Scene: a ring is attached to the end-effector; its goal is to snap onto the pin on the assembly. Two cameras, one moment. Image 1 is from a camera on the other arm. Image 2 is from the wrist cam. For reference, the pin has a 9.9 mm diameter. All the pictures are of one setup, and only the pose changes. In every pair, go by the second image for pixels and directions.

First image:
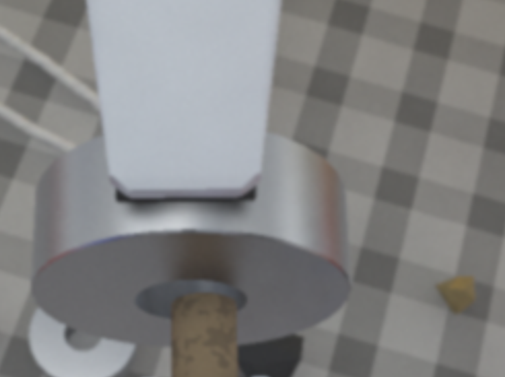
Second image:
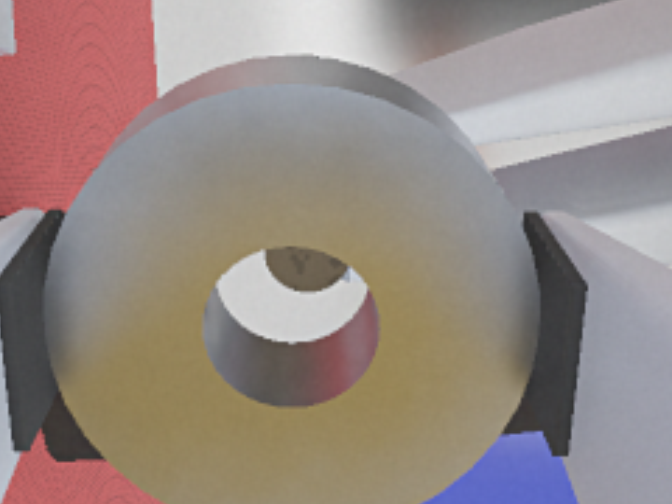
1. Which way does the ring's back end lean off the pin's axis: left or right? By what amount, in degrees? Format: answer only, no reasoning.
0°
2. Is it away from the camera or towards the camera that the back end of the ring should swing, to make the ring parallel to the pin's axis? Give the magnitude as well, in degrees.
0°
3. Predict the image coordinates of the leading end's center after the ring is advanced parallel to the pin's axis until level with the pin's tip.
x=292, y=268

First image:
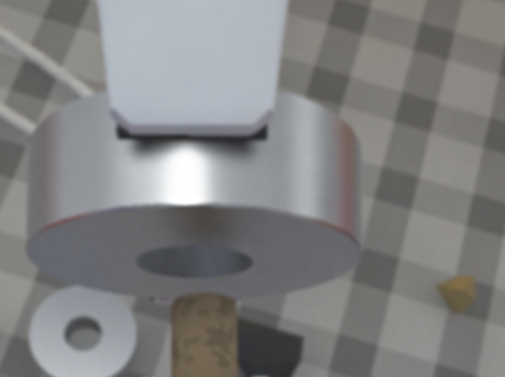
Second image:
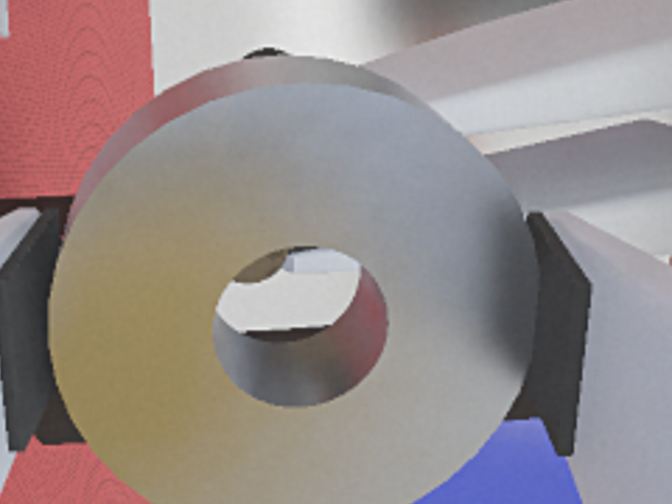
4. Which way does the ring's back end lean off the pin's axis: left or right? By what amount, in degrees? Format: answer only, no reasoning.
8° right
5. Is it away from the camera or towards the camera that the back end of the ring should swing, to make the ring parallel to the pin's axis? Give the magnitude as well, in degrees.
2° away
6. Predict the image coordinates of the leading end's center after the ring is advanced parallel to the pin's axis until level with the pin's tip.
x=284, y=256

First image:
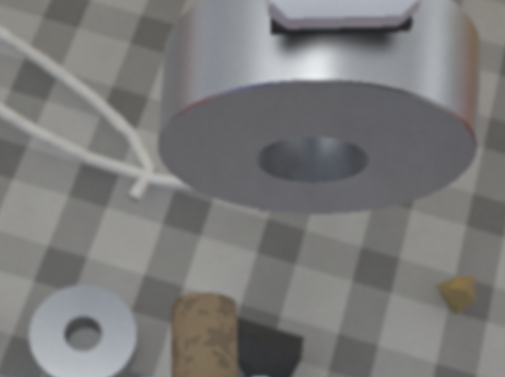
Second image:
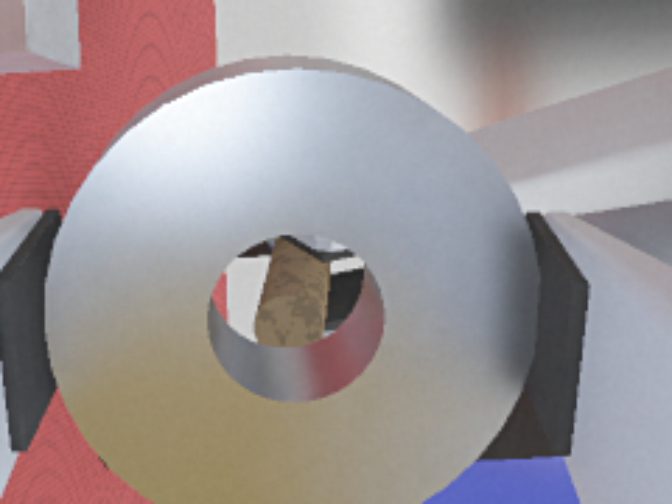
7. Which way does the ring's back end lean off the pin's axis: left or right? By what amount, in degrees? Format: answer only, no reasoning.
7° right
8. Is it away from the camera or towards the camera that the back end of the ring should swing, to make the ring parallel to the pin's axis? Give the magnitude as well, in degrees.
6° away
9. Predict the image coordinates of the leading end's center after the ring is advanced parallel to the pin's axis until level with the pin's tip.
x=299, y=211

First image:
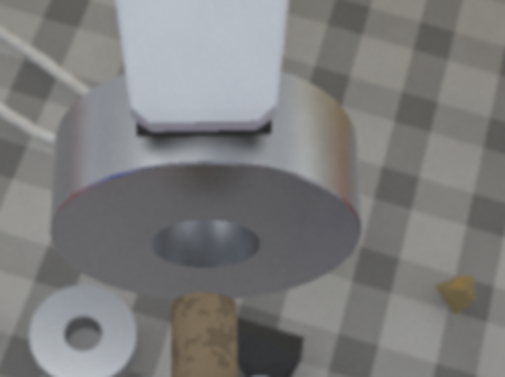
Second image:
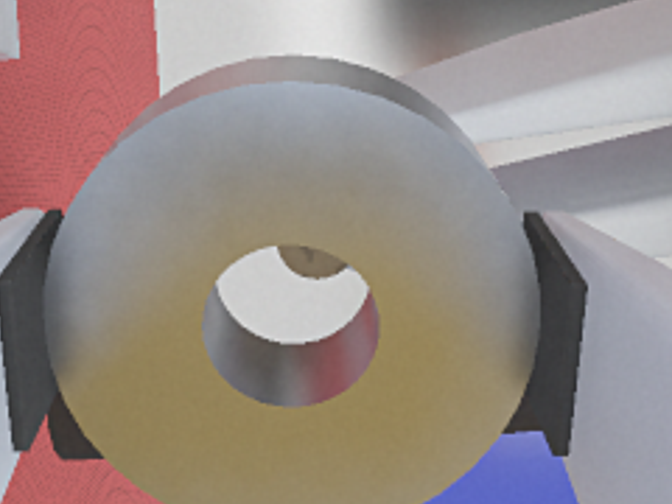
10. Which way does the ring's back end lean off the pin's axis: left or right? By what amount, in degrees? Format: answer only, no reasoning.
0°
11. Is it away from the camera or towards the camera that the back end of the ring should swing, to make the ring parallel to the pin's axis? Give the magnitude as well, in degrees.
0°
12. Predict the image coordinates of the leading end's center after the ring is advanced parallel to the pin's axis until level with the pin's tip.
x=294, y=239

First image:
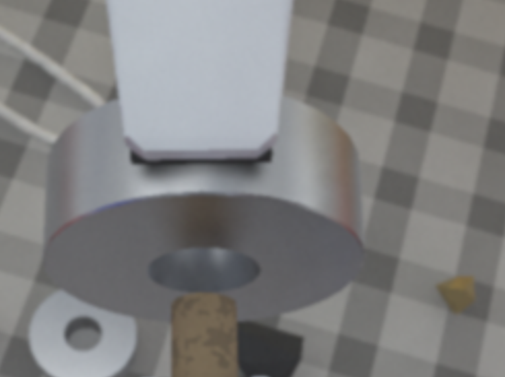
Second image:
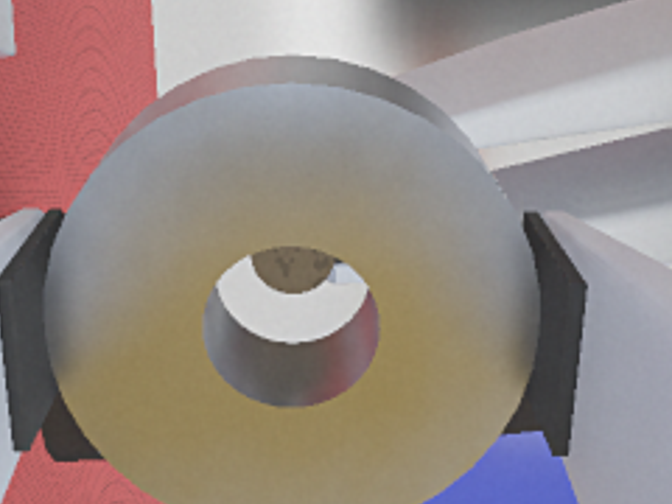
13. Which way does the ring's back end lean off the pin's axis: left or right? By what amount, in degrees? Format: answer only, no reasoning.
0°
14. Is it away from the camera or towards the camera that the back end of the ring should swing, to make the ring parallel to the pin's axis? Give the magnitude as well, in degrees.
0°
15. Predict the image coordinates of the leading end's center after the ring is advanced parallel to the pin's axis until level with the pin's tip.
x=293, y=255
